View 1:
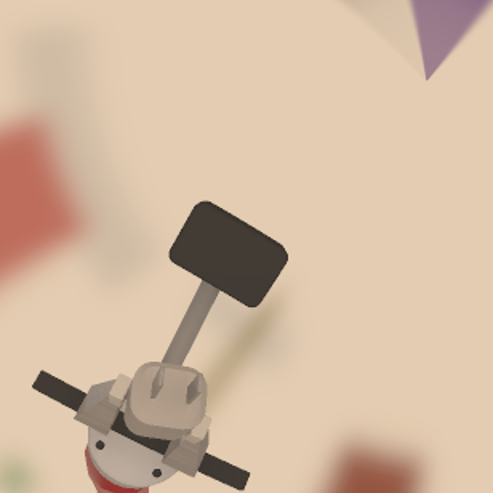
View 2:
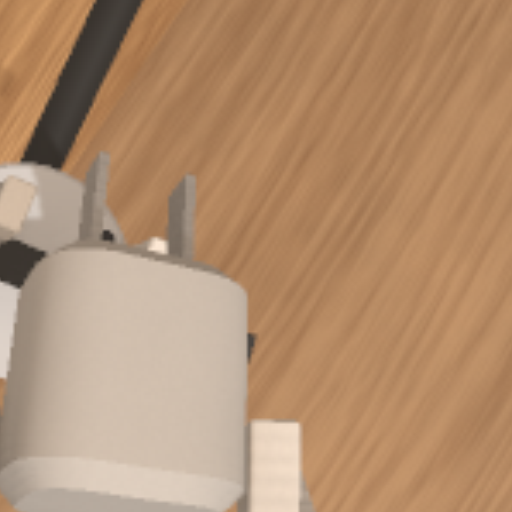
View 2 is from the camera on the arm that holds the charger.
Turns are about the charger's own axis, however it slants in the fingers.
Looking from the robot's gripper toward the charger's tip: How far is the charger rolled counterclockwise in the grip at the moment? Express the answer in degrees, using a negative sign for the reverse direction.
-18

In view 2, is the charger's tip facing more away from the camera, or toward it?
away
